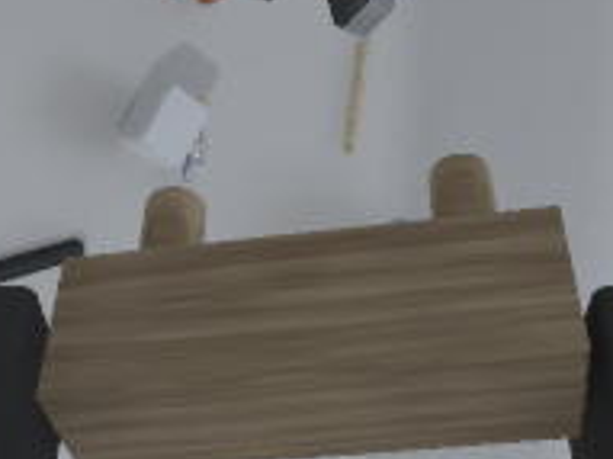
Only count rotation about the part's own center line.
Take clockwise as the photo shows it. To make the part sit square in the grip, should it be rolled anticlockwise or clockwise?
clockwise
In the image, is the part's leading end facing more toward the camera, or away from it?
away
